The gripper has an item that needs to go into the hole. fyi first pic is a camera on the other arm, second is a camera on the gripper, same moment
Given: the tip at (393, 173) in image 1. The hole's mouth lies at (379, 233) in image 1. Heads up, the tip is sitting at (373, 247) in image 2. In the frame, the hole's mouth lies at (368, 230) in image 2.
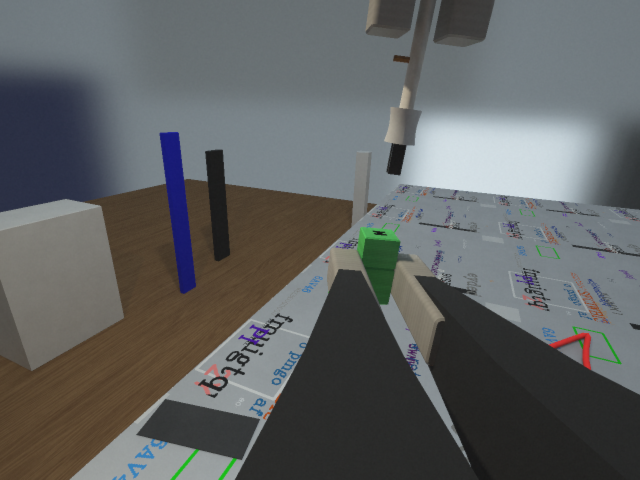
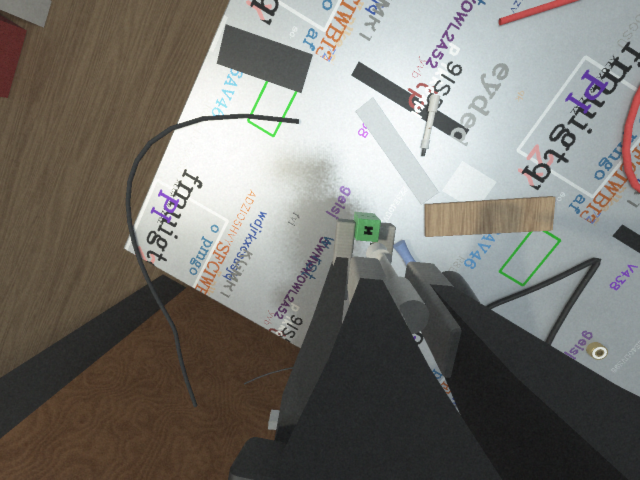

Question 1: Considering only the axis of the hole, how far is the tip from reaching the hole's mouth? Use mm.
20 mm

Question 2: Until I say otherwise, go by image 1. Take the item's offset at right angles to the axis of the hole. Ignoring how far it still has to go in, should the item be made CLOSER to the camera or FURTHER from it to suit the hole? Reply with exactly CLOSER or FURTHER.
FURTHER

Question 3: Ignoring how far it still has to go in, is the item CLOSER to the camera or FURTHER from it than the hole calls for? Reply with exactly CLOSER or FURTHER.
CLOSER

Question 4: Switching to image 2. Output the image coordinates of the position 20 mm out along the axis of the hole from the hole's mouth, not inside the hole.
(374, 239)

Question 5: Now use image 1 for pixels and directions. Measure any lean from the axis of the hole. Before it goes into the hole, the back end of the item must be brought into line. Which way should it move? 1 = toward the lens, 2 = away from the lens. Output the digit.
2

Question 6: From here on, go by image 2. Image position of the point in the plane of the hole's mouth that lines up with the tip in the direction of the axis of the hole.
(367, 237)

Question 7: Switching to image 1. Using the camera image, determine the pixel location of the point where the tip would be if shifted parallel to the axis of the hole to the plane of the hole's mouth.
(382, 236)

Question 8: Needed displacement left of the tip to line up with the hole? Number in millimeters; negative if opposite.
1

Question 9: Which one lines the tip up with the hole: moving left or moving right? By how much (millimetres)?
left, 1 mm

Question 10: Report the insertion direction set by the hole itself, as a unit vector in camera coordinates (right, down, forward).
[-0.10, 0.94, 0.33]

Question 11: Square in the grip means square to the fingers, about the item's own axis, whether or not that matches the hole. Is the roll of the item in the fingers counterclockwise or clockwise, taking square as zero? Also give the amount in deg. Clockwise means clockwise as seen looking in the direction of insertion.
Can't tell exactly from this view: somewhere between 24° clockwise and 8° counterclockwise. A closer look or another angle would help.

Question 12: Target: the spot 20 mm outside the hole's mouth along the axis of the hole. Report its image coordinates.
(390, 172)

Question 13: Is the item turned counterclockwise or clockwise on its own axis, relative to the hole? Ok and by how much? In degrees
Hard to tell from this view: somewhere between 11° clockwise and 21° counterclockwise. I'd look again from closer, or from another side.

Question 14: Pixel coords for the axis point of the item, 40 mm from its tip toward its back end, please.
(424, 19)

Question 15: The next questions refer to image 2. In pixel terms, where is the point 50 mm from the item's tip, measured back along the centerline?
(398, 294)

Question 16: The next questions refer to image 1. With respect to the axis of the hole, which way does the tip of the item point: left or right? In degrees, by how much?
left, 1°

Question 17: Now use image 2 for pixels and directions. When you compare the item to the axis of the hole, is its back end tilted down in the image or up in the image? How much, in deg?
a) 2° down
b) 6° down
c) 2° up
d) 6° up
a

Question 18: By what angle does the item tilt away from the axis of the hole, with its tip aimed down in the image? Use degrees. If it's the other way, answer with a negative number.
-2
